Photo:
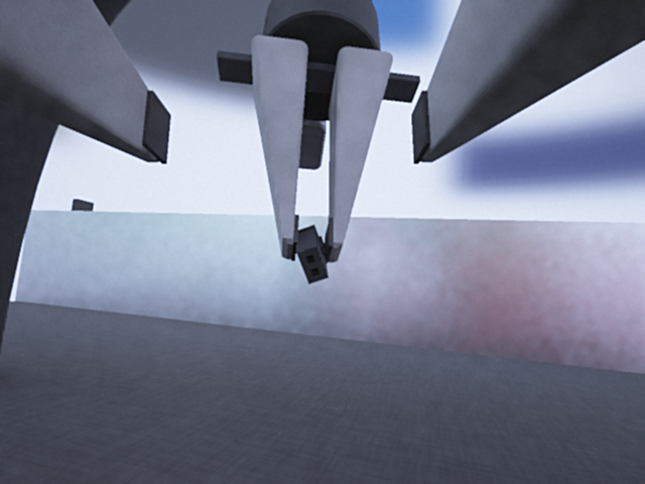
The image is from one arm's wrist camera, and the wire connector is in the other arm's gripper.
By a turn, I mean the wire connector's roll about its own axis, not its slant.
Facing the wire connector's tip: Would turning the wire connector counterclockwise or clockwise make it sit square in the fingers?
Clockwise
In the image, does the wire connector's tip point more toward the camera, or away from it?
Toward
